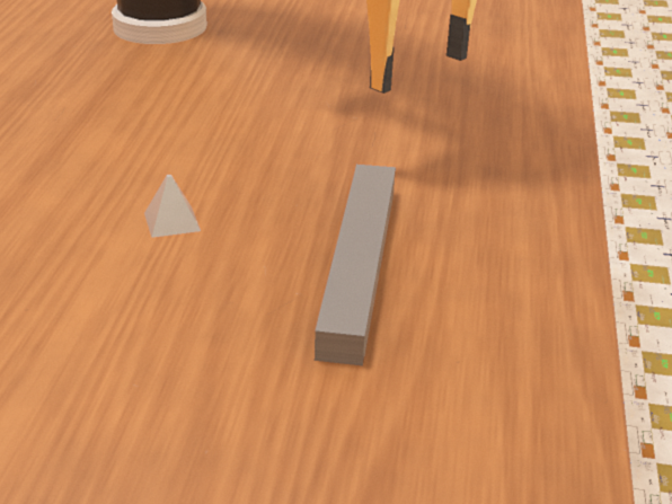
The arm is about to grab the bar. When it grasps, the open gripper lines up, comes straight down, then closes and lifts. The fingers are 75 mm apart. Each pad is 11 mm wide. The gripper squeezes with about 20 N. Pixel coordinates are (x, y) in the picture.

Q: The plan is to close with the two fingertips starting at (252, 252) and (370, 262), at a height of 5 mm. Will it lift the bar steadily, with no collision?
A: No.
